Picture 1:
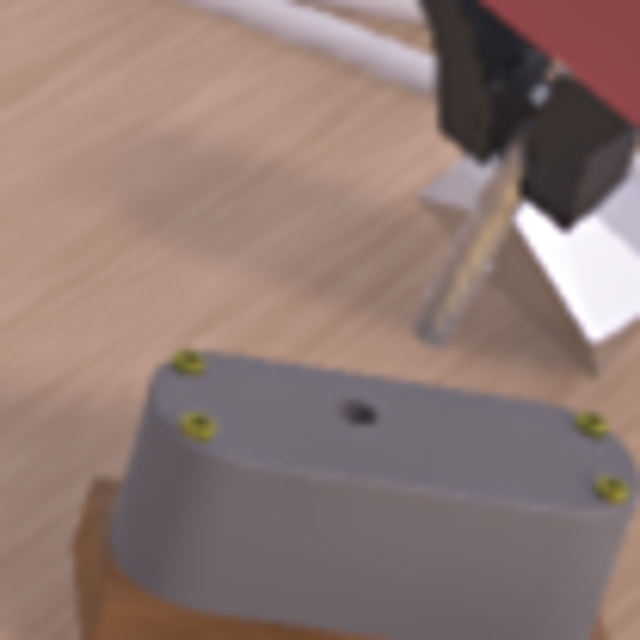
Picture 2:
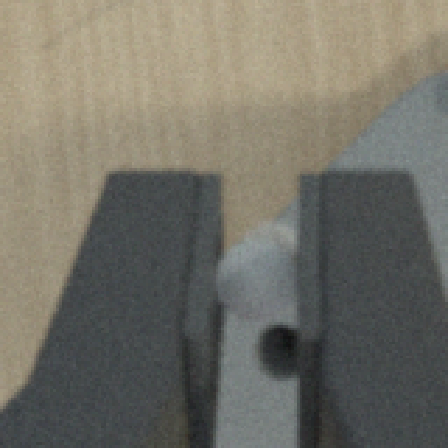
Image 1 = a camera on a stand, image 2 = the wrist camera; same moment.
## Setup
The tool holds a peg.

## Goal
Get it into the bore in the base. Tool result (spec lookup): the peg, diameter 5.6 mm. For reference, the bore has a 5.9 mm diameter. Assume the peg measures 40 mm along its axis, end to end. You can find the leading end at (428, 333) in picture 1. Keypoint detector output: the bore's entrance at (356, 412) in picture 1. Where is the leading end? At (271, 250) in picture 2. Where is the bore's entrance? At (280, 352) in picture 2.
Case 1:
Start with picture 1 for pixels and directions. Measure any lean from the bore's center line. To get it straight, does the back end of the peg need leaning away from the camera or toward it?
Away from the camera

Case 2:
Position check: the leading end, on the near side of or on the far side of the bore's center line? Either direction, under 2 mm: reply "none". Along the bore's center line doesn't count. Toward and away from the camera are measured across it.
Far side
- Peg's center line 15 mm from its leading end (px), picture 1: (473, 249)
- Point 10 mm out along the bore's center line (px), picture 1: (375, 350)
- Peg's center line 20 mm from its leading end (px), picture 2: (265, 262)
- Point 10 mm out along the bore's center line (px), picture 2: (260, 364)
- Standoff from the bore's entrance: 9.5 mm
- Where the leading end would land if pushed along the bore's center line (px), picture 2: (290, 245)
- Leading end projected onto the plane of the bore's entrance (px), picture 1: (410, 392)
